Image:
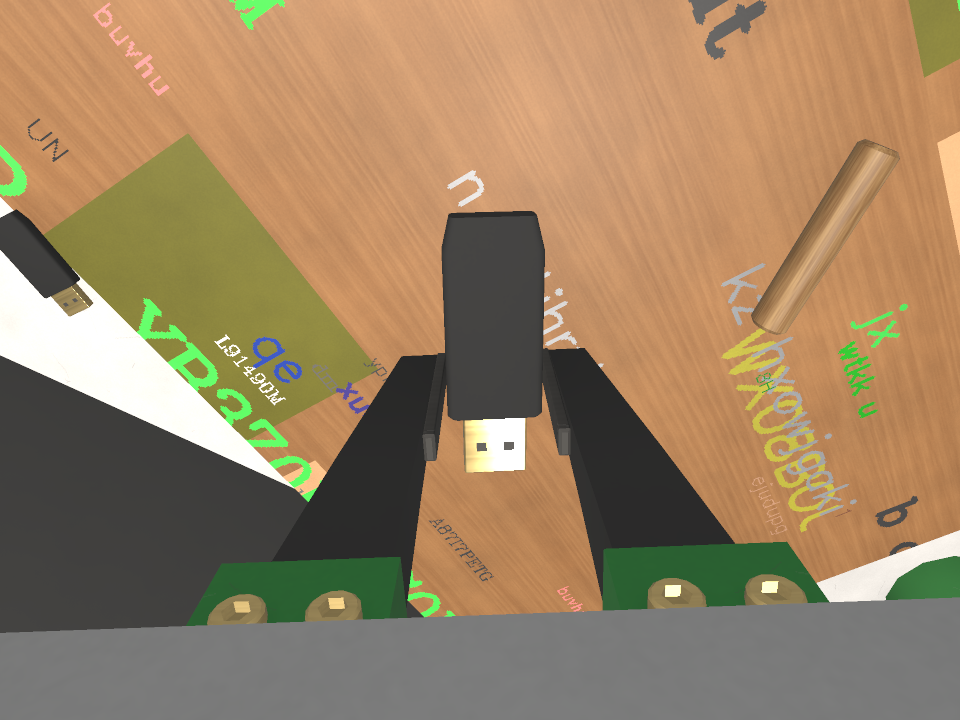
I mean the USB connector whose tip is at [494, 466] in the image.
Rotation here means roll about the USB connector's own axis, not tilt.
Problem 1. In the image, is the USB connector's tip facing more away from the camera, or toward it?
away

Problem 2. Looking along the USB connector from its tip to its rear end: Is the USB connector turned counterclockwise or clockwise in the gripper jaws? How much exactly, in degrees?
clockwise, 4.0 deg
